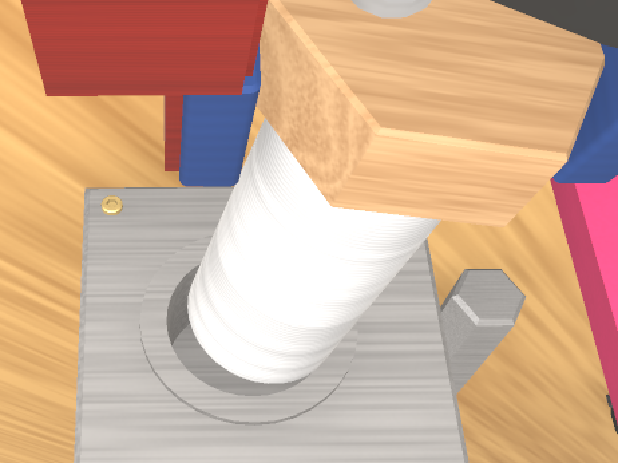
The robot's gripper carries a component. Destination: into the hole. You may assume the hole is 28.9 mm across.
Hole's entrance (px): (248, 320)
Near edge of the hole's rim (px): (233, 394)
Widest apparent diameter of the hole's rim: 165 px
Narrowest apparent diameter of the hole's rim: 143 px
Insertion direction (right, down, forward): [0.00, 0.45, 0.89]
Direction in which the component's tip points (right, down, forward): [-0.20, 0.46, 0.87]
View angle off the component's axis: 35 degrees
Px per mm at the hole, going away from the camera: 5.0
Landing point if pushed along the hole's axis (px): (255, 336)
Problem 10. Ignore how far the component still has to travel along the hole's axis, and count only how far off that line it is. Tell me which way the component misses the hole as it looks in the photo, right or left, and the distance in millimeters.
Right, 1.6 millimeters
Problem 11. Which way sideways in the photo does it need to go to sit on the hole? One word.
left
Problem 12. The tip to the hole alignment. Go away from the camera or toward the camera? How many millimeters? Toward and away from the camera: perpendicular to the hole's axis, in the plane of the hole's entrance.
Away, 2.8 mm
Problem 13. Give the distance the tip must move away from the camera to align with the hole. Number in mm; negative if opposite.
+2.8
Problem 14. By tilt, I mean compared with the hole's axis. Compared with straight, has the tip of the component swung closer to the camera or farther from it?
closer
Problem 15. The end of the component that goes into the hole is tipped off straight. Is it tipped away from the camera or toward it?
toward
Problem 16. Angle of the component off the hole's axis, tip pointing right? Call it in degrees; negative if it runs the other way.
-11
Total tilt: 12 degrees
